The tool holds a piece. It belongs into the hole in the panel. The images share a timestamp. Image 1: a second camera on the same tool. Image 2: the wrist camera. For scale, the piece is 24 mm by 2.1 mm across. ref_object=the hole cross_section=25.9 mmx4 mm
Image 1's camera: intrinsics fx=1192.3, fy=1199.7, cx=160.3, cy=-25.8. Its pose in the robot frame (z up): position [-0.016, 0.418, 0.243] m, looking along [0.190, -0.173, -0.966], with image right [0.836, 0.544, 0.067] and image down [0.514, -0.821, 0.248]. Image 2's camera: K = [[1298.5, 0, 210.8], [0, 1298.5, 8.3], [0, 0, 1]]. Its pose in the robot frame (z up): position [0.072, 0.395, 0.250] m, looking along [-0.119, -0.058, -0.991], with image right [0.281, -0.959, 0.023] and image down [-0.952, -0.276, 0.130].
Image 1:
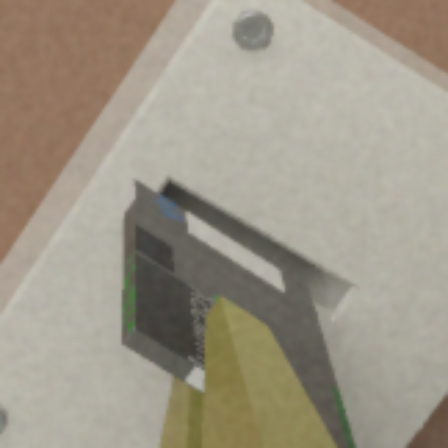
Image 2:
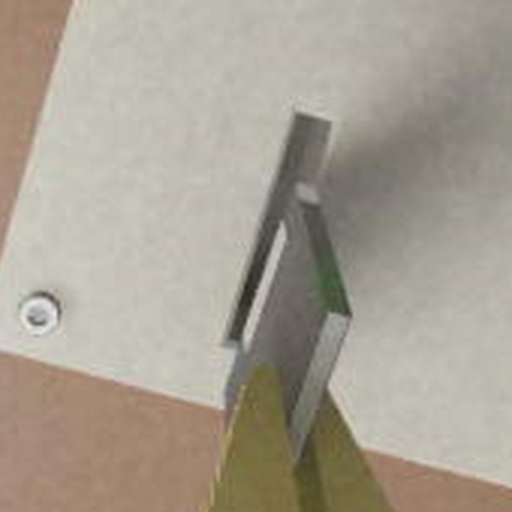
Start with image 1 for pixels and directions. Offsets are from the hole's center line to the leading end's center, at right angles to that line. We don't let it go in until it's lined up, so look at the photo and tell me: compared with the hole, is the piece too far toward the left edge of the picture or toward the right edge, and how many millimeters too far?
Toward the left edge, 3.6 mm

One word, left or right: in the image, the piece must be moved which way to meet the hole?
right

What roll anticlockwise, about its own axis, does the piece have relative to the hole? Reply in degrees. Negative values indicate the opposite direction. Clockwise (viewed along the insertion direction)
-1

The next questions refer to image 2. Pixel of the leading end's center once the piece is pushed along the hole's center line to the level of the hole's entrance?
(266, 280)

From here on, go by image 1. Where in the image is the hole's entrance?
(253, 250)

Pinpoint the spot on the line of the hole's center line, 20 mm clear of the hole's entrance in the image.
(281, 345)

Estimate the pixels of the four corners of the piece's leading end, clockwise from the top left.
(134, 177), (309, 287), (298, 301), (124, 192)

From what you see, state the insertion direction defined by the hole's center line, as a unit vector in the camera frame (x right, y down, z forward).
[-0.07, -0.25, 0.97]

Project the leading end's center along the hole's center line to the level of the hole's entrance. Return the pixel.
(214, 229)

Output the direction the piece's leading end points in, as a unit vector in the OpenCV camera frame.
[-0.02, -0.23, 0.97]

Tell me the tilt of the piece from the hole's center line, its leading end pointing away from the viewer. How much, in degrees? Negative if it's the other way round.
2

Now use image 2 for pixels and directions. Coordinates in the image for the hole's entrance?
(280, 233)

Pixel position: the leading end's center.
(268, 290)

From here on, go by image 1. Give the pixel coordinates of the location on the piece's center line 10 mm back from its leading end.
(224, 283)

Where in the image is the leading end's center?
(217, 240)

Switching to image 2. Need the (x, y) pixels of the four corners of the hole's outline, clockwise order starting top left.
(297, 112), (334, 123), (263, 351), (227, 342)

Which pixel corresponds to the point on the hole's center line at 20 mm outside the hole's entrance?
(296, 300)

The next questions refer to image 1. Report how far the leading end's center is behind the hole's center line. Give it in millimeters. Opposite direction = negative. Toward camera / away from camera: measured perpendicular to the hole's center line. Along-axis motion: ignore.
-3.9

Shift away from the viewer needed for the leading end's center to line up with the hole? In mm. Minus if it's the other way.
3.9
